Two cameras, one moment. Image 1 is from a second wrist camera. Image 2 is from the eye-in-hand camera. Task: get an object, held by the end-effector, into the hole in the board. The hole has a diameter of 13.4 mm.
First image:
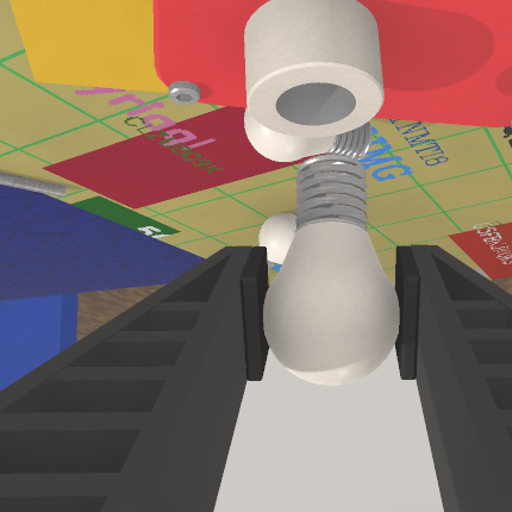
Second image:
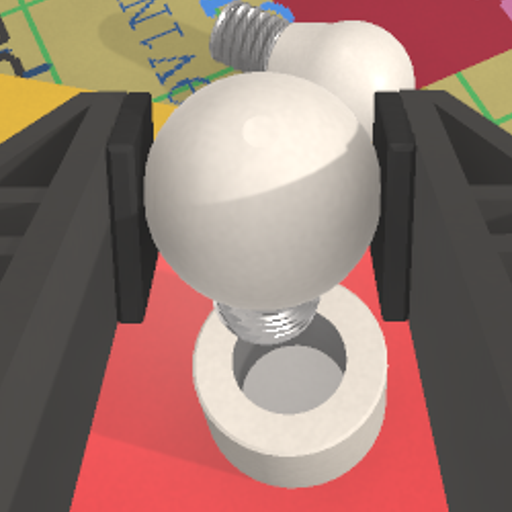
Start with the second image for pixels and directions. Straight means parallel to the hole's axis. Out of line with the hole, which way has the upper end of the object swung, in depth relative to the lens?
Toward the lens
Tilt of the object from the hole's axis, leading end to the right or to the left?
Left
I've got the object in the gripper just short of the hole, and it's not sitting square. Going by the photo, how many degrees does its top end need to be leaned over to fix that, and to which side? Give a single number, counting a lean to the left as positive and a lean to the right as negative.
3.0°
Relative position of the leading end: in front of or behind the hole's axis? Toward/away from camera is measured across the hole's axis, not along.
Behind
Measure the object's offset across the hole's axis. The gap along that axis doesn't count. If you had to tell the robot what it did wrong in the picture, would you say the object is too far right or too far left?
I'd say it's too far left.
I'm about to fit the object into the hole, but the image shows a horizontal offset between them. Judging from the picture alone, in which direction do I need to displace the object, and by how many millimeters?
Right, 1.4 mm.
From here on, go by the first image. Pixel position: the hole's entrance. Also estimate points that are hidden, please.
(316, 105)
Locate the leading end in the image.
(331, 170)
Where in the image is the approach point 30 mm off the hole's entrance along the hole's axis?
(327, 278)
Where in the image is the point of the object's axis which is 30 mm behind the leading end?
(331, 345)
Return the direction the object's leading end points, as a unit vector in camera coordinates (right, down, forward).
[-0.01, -0.95, 0.30]
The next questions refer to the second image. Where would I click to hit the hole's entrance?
(289, 359)
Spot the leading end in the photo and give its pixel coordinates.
(266, 296)
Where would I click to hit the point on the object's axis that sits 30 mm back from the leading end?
(262, 166)
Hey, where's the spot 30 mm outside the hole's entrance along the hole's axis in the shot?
(270, 237)
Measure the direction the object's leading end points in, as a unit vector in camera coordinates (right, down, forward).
[0.00, 0.46, 0.89]
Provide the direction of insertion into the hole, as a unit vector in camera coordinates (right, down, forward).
[0.06, 0.52, 0.85]
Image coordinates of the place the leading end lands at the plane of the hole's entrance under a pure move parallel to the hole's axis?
(273, 333)
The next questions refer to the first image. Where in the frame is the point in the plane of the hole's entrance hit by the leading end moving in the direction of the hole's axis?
(327, 114)
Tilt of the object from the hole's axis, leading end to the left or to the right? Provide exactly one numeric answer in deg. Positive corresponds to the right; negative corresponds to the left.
+3.6
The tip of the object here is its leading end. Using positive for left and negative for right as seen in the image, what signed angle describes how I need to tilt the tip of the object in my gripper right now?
3.6°
